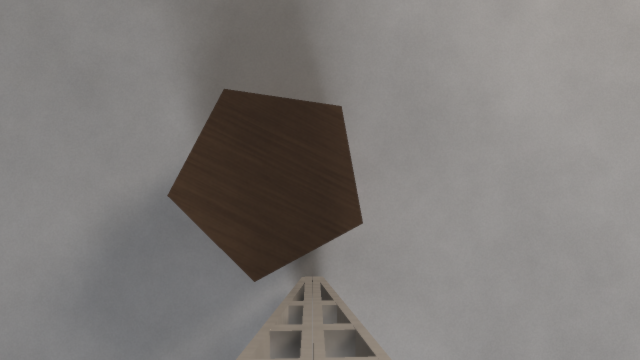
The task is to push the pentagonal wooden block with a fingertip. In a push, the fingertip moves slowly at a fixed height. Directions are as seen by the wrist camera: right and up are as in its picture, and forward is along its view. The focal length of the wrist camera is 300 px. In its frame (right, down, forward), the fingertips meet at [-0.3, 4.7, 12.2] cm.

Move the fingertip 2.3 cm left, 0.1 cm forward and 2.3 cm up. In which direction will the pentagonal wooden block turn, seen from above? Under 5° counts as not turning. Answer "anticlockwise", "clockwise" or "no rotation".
clockwise
